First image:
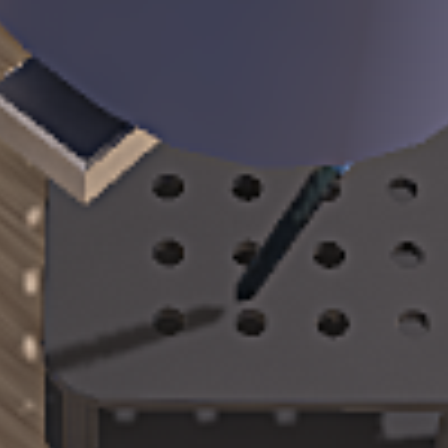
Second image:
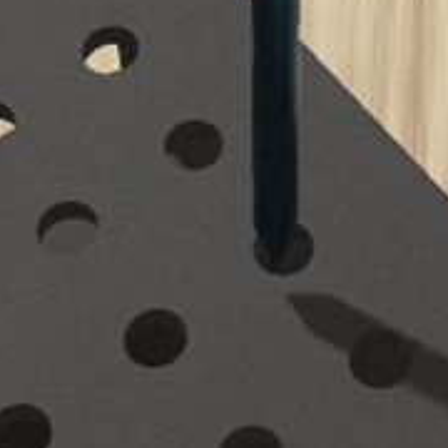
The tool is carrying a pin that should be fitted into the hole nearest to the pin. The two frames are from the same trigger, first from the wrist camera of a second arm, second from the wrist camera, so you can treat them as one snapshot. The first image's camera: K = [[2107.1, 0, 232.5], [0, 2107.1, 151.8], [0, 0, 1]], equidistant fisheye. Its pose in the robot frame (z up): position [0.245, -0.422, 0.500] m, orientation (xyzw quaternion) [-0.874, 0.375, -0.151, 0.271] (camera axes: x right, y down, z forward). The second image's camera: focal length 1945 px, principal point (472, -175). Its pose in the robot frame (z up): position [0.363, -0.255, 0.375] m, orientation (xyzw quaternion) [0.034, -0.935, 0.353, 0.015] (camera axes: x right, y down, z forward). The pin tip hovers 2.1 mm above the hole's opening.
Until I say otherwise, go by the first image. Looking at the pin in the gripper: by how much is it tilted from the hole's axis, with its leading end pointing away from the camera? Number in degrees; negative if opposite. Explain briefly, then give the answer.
Leading end at (237, 301)
30 mm back along its center line: (295, 219)
If it were straight, that would be at (252, 181)
The difference has a component of 27.5 px toward the camera
At about 6.21 px/mm, that's 27.5 / 6.21 = 4.4 mm
Its upper end leans asin(4.4 / 30) = 8° that way, so its leading end points away from the camera
Answer: +8

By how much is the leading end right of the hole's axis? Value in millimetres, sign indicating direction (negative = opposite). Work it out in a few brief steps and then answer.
Leading end at (237, 301), hole at (251, 322)
Gap along the axis ≈ 2.1 mm
Pushed straight in, it lands at (236, 309)
Its miss has a component of 15.7 px left
Scale that way ≈ 6.91 px/mm
Offset = 15.7 / 6.91 = 2.3 mm
Answer: -2.3

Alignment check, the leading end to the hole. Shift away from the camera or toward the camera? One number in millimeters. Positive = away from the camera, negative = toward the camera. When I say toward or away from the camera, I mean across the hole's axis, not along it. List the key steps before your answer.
The first image: leading end at (237, 301), hole at (251, 322)
The second image: leading end at (275, 269), hole at (283, 247)
Let g be the gap along the axis, d the offset away from the first image's camera, and s the offset to the right in the first image
s ≈ -2.3 mm
In the first image it looks 2.8 mm out along the axis: 0.52 g + 0.85 d + 0.01 s = 2.8
In the second image it looks -1.5 mm out along the axis: 0.49 g - 0.4 d + 0.78 s = -1.5
Solving: g = 2.2 mm, d = 2.0 mm
Answer: -2.0

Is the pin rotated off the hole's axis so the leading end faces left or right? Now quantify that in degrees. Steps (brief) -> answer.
Leading end at (237, 301)
30 mm back along its center line: (295, 219)
If it were straight, that would be at (252, 181)
The difference has a component of 47.5 px right
At about 7.58 px/mm, that's 47.5 / 7.58 = 6.3 mm
Its upper end leans asin(6.3 / 30) = 12° that way, so its leading end points left
Answer: left, 12 degrees

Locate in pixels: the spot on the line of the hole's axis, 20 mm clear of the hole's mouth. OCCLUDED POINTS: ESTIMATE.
(260, 246)

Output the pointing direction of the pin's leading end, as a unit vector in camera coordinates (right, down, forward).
[-0.25, 0.42, 0.87]

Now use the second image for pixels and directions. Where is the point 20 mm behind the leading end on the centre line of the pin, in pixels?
(275, 67)

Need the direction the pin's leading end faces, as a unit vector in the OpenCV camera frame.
[-0.06, 0.83, 0.56]

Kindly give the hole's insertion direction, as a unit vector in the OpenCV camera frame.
[-0.05, 0.66, 0.75]

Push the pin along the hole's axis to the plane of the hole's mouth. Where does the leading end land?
(275, 282)
